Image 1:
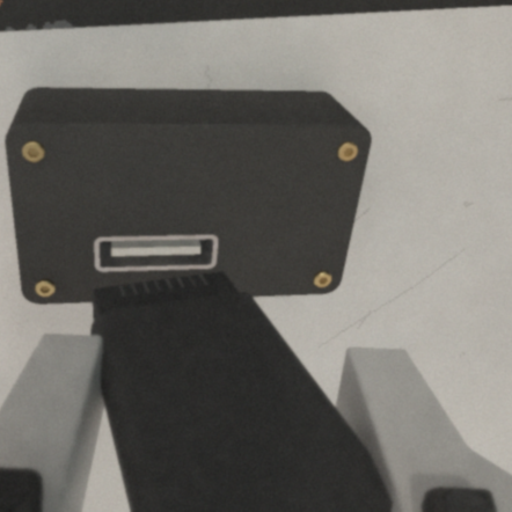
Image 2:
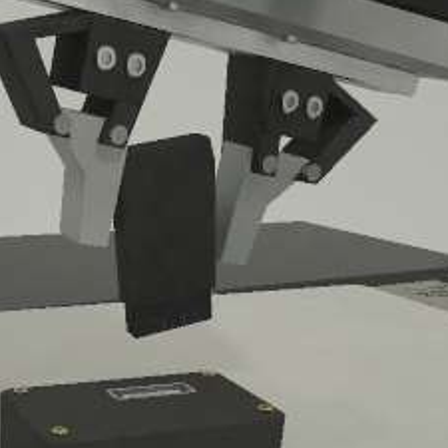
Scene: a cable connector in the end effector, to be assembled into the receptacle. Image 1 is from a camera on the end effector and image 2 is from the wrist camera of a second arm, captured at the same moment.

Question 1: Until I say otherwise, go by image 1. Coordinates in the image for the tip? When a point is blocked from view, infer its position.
[160, 294]

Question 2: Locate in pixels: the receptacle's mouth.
[156, 253]

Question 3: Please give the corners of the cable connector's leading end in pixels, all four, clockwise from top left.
[91, 288], [224, 270], [222, 300], [92, 319]

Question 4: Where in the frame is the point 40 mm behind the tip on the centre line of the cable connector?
[244, 467]

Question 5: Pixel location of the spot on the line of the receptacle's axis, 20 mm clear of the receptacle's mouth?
[163, 311]

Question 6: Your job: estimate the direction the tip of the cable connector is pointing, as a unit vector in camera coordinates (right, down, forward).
[-0.30, -0.37, 0.88]

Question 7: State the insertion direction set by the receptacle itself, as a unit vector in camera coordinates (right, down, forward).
[-0.12, -0.47, 0.87]

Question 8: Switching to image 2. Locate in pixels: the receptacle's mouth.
[151, 391]

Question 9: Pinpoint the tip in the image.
[169, 325]

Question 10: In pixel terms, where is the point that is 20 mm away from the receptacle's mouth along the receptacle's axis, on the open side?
[156, 327]

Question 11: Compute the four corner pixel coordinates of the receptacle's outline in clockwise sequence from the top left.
[109, 390], [182, 383], [193, 391], [118, 398]

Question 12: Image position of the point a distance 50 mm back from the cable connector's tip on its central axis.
[162, 149]

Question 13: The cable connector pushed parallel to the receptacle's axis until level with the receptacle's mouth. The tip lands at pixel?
[163, 397]

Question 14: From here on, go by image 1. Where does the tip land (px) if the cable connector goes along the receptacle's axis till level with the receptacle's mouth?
[152, 230]

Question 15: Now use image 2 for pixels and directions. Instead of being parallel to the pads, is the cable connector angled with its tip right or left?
right

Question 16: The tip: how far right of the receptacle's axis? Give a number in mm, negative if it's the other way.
4

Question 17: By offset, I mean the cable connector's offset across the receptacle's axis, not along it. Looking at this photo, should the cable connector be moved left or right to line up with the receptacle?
It should be moved left.

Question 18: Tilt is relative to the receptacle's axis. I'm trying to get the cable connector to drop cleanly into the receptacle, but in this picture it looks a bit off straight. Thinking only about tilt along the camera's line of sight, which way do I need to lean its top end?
Away from the camera

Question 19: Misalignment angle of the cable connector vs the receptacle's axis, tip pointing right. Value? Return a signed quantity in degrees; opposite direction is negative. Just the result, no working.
6.6

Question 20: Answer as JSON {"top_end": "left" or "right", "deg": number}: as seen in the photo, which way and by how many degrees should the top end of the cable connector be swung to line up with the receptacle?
{"top_end": "right", "deg": 6.6}

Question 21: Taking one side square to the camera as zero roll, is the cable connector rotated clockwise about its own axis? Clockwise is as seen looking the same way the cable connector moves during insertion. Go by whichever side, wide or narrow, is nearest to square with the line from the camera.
no

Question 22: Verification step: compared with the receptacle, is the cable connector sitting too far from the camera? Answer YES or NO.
NO

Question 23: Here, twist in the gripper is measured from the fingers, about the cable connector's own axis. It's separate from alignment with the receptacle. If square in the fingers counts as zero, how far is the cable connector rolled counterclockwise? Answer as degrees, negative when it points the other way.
0.4

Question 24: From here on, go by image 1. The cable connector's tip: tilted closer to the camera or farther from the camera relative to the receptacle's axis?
farther

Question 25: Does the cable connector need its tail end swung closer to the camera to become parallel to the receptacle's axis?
no
